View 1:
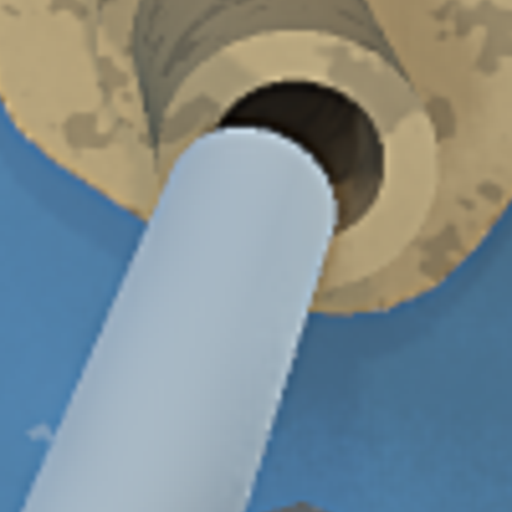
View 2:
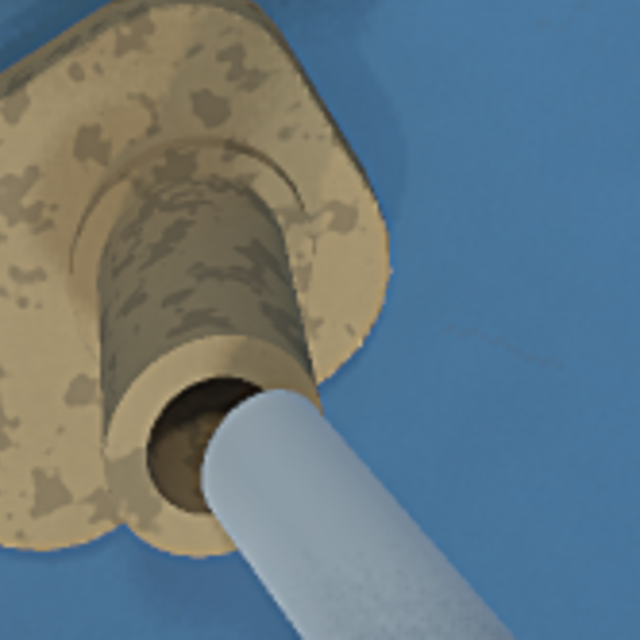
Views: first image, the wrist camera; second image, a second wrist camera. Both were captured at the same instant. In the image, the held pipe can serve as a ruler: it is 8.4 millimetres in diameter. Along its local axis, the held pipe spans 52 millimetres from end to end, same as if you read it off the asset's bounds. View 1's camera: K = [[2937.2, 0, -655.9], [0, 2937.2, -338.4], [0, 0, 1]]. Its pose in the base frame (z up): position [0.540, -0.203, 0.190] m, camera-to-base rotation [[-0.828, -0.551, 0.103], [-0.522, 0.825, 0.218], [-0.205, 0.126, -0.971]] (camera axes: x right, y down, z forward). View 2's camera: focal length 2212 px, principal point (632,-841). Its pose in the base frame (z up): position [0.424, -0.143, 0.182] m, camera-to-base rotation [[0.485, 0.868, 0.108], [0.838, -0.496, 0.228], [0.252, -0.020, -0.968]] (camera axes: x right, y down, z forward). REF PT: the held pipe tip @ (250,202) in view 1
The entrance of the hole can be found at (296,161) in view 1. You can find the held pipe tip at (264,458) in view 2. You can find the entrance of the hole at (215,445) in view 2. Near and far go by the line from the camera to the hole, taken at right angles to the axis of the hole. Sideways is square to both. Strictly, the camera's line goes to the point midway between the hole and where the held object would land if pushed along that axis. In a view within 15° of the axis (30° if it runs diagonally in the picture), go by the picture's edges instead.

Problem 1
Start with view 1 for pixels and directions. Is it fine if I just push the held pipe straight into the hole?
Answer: No. Tilt the held pipe's rear end 16° right and 4° to the near side, pivoting on its tip. Shift the held pipe 2.9 mm right and 0.6 mm to the near side. Then slide it straight in.
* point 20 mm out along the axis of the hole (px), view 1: (343,288)
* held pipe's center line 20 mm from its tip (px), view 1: (182,386)
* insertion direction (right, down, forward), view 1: [0.21, -0.13, 0.97]
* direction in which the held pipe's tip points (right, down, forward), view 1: [0.43, -0.26, 0.87]
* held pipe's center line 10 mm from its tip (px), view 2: (325,535)
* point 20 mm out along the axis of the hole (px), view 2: (240,637)
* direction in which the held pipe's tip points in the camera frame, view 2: [-0.51, 0.04, 0.86]
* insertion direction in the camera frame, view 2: [-0.25, 0.02, 0.97]
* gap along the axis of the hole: 2.7 mm
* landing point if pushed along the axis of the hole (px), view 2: (260,435)
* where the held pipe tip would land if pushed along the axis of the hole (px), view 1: (245,187)
